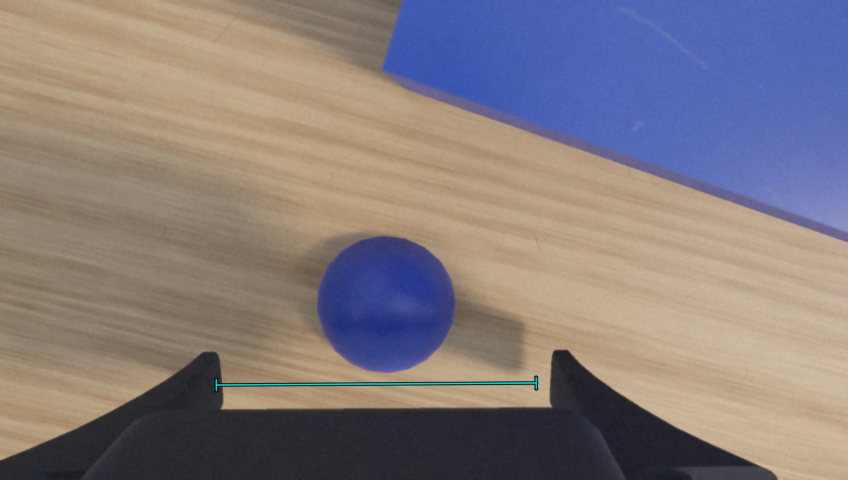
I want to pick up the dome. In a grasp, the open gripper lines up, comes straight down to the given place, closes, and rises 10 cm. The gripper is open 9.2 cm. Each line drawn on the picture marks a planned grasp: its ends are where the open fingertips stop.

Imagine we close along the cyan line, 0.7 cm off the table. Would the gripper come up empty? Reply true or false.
true
